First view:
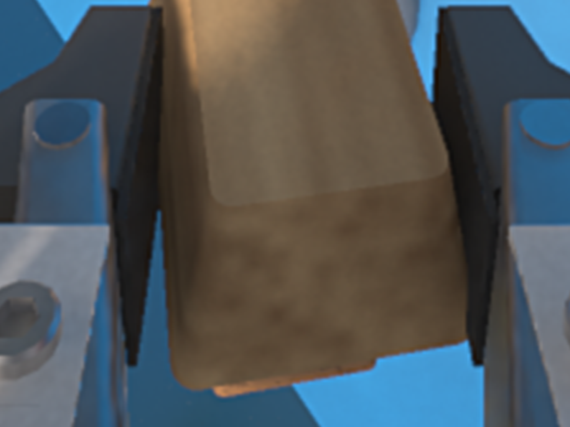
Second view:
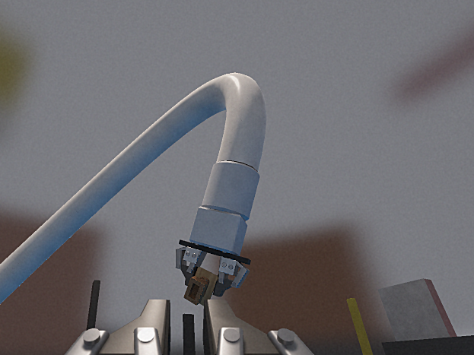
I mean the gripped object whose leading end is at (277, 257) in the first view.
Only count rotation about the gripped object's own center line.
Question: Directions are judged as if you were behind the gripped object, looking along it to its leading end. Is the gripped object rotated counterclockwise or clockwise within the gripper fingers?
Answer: counterclockwise

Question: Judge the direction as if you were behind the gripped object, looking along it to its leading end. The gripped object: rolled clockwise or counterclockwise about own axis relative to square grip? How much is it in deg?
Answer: counterclockwise, 9.6 deg

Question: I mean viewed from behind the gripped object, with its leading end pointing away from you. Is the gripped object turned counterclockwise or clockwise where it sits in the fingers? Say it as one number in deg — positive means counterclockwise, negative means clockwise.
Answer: 9.6
